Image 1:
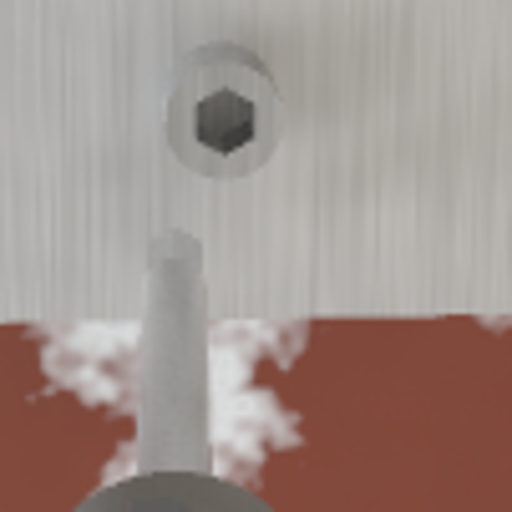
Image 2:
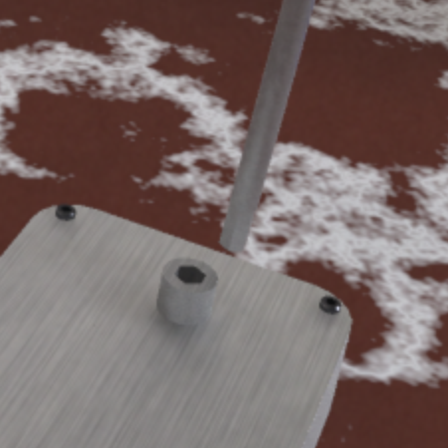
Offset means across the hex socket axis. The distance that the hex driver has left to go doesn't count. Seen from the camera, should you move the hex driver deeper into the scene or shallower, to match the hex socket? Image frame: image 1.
Shallower

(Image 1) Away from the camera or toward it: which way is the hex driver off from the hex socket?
away

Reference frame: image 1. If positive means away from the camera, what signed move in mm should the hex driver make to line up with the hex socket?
-11.1 mm

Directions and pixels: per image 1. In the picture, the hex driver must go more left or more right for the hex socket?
More right

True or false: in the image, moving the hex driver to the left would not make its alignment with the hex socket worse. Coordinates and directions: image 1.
False

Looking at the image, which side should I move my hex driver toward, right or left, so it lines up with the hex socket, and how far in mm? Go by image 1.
Right, 7.0 mm

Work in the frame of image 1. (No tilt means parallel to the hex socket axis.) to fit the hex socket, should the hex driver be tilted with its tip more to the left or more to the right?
left
